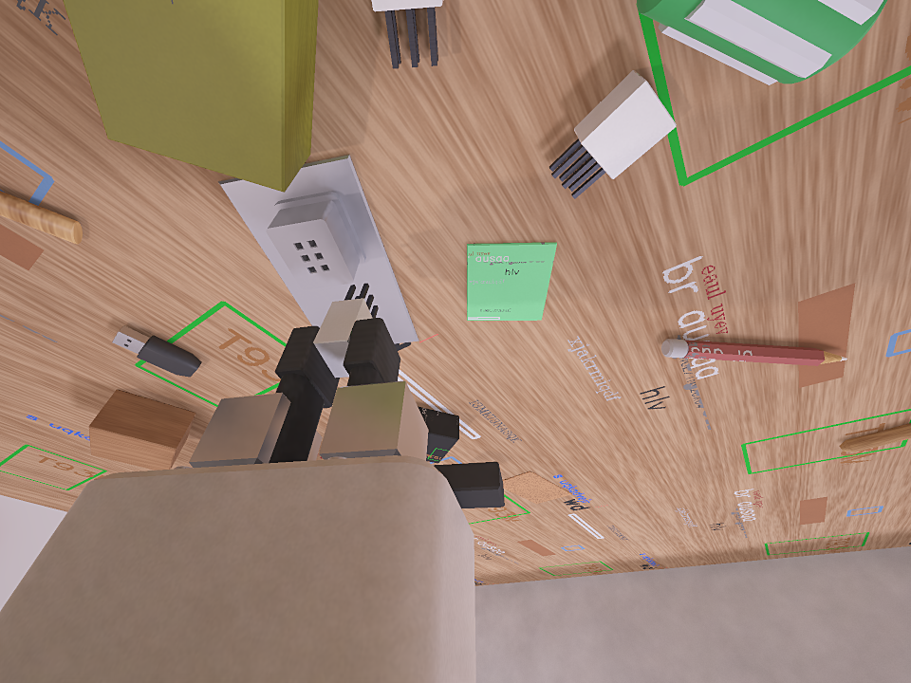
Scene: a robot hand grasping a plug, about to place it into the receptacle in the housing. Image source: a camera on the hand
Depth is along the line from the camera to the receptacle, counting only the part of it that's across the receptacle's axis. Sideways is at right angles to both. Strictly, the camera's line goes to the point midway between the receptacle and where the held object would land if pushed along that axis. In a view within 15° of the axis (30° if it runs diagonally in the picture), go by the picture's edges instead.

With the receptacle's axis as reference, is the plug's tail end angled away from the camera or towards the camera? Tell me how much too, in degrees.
1° towards
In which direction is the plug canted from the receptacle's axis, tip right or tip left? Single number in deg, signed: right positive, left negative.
4
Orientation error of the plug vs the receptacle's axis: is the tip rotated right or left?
right
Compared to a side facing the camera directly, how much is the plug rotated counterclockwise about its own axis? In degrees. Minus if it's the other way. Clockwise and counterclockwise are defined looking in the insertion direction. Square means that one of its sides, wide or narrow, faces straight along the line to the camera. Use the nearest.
36
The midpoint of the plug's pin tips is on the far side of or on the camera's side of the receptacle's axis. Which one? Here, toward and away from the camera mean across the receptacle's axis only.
far side
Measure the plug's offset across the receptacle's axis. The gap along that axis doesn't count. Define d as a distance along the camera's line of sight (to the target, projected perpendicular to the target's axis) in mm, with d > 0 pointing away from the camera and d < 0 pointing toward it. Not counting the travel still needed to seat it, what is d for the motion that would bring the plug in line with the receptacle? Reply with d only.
-3.2
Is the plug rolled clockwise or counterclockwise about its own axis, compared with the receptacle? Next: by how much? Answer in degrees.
0°
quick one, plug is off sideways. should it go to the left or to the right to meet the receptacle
to the left
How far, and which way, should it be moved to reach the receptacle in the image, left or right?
21.5 mm left
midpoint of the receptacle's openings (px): (312, 257)
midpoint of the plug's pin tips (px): (365, 296)
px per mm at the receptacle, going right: 3.1
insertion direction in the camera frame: [0.03, -0.74, 0.67]
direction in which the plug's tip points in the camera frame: [0.08, -0.71, 0.70]
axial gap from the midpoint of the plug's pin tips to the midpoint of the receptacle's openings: 6.0 mm
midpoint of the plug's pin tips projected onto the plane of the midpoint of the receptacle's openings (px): (367, 286)
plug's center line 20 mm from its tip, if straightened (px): (354, 336)
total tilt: 4°
